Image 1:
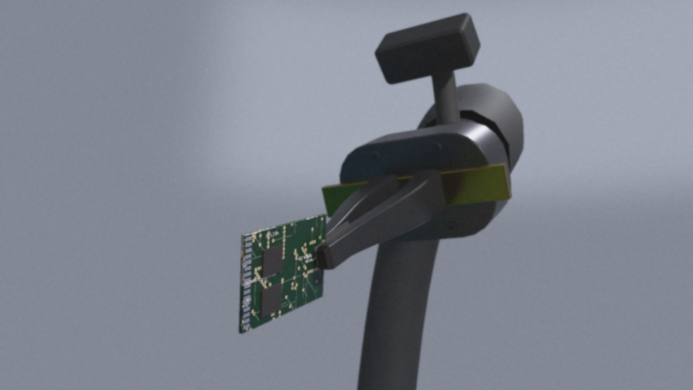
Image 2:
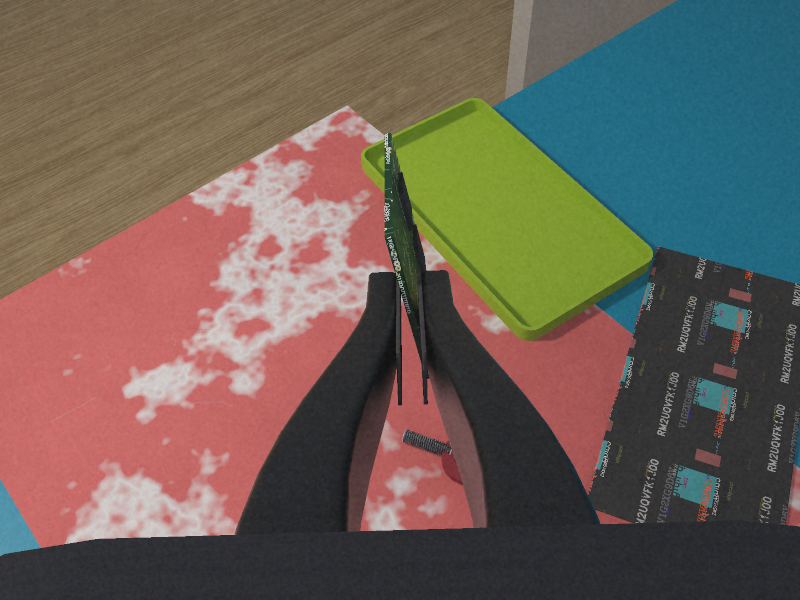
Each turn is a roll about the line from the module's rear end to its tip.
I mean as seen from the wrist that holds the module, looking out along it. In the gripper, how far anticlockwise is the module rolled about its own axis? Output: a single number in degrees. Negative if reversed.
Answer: 12
